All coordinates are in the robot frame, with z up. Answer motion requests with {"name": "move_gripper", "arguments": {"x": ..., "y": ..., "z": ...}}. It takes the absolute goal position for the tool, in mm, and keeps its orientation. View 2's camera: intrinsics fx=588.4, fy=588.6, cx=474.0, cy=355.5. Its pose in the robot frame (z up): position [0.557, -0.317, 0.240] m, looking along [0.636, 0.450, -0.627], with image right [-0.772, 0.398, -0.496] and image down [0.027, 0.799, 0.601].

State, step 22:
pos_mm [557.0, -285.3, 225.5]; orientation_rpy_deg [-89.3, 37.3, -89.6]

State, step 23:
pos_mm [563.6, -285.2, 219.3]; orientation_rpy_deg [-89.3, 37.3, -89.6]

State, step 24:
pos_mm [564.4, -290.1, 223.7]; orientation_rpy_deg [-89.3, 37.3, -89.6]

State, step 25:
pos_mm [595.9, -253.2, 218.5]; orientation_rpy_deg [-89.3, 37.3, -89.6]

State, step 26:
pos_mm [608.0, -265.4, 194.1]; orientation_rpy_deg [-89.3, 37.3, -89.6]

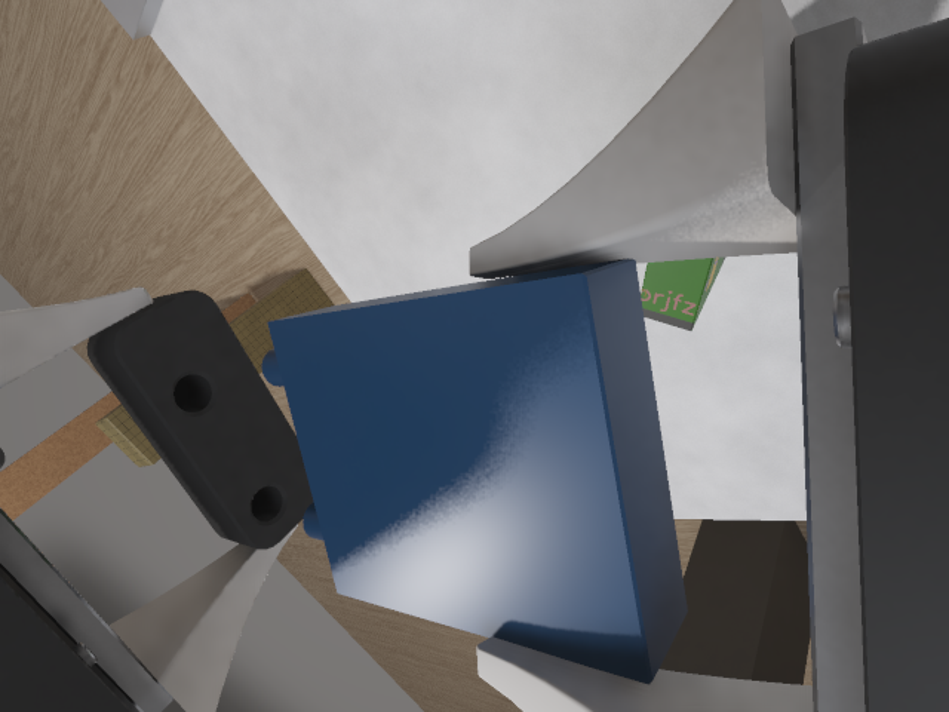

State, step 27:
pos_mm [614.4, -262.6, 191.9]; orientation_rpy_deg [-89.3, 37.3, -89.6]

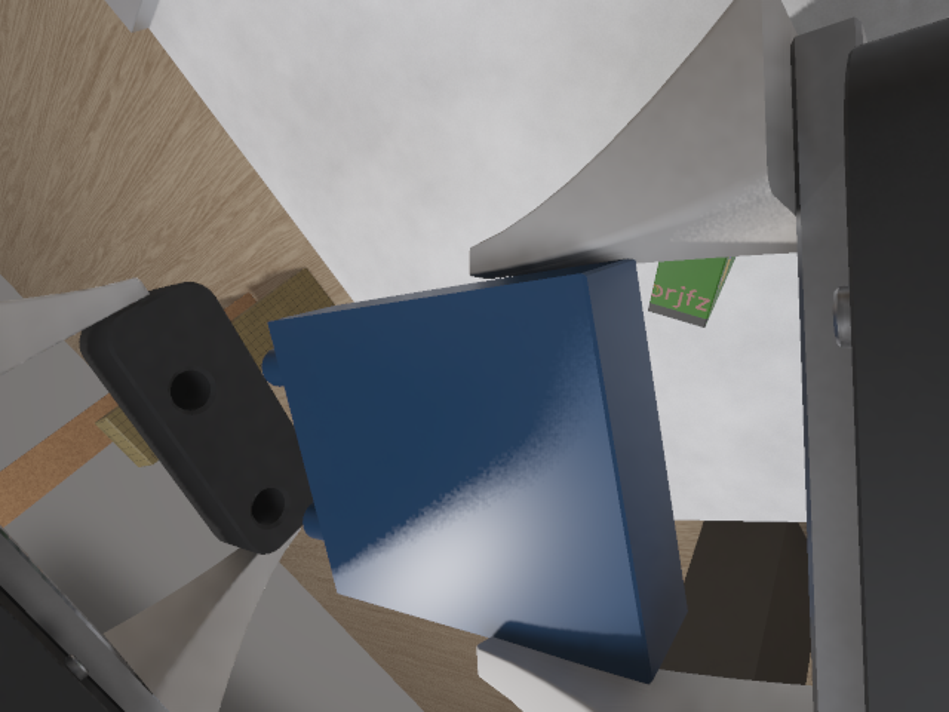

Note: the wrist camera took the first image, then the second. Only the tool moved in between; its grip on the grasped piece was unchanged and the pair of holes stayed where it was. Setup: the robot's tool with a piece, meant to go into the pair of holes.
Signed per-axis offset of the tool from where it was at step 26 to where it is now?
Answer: [6.4, 2.8, -2.2]

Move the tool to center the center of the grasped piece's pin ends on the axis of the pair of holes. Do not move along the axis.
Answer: {"name": "move_gripper", "arguments": {"x": 614.4, "y": -262.7, "z": 195.9}}
